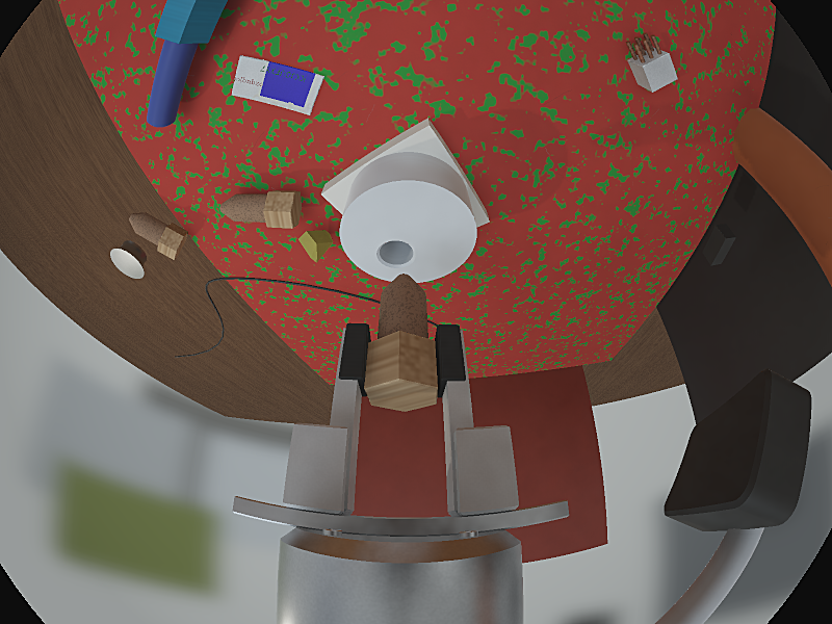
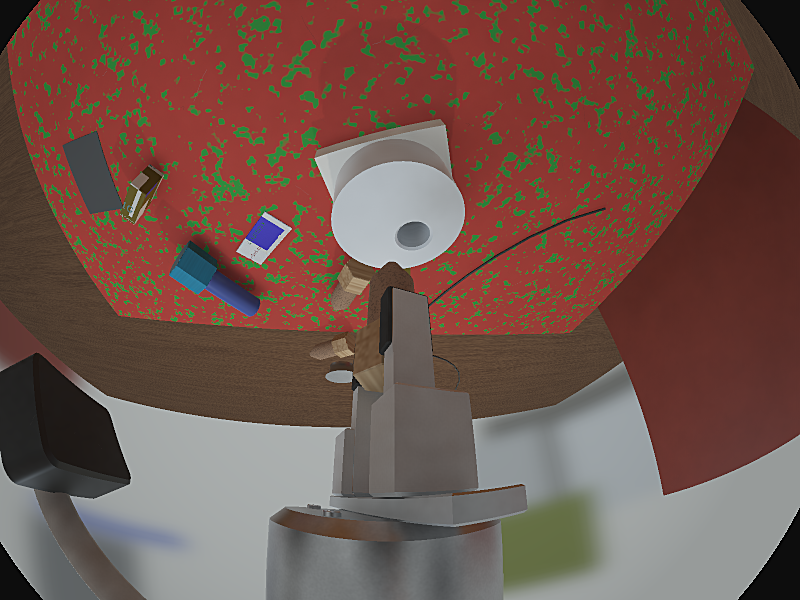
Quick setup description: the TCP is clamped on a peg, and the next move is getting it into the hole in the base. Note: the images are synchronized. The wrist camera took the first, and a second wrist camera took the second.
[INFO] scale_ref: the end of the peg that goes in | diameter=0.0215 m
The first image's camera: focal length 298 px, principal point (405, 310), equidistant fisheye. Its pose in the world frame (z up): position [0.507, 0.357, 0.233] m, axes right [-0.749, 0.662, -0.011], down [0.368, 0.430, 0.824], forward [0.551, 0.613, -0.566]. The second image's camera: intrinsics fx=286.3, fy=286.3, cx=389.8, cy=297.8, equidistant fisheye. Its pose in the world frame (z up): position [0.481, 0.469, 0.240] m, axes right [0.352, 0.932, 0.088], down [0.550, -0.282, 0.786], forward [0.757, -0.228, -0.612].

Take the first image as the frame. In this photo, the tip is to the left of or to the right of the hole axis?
right
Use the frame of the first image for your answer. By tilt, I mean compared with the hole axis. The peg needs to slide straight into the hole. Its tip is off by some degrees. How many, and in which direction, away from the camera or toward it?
6 degrees, away from the camera.
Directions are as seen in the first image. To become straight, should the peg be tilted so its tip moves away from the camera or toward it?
It should be tilted so its tip moves toward the camera.
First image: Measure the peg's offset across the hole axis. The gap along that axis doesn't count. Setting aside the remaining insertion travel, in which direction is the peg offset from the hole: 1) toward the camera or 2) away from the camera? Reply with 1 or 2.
1
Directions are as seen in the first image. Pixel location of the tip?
(403, 278)
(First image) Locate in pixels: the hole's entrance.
(396, 254)
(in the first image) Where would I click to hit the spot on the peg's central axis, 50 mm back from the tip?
(402, 366)
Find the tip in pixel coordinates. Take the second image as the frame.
(391, 266)
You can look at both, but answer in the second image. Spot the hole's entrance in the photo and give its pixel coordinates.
(414, 236)
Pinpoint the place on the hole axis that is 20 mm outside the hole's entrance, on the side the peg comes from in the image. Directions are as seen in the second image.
(418, 257)
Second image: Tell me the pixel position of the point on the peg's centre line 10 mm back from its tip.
(391, 280)
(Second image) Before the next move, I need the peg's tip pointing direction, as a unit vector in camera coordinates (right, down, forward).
[0.00, -0.76, 0.65]
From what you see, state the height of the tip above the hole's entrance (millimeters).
38.5 mm
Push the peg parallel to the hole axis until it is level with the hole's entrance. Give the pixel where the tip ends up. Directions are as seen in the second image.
(386, 221)
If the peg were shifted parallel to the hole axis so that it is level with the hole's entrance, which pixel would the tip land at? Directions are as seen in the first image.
(404, 229)
